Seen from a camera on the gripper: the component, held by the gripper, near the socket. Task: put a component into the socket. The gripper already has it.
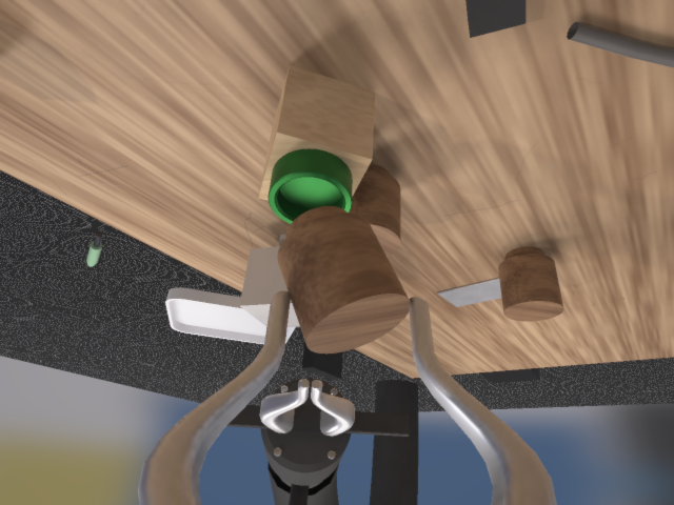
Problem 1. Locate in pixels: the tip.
[318, 229]
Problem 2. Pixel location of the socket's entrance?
[310, 202]
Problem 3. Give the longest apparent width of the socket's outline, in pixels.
66
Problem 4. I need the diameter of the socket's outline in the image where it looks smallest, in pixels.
44
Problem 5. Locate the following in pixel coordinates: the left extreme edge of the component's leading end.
[285, 236]
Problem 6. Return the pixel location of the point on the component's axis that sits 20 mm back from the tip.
[337, 275]
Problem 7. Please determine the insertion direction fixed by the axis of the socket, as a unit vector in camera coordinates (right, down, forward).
[0.03, -0.81, 0.58]
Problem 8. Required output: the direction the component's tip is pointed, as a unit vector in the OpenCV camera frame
[-0.34, -0.77, 0.54]
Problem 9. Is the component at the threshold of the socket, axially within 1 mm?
No
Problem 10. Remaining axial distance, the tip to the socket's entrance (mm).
14 mm
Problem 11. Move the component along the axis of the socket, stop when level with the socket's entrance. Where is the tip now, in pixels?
[320, 198]
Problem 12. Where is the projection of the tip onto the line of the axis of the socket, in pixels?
[307, 233]
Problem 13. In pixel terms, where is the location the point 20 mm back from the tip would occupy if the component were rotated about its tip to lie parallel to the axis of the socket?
[314, 278]
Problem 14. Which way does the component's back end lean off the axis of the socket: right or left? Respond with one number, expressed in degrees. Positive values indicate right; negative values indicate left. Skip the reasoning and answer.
+22
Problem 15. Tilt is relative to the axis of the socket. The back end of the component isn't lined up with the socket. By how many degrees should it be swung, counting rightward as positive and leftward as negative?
-22°
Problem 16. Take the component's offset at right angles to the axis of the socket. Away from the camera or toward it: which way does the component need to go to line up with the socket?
away
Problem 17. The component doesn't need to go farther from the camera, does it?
Yes, it does.
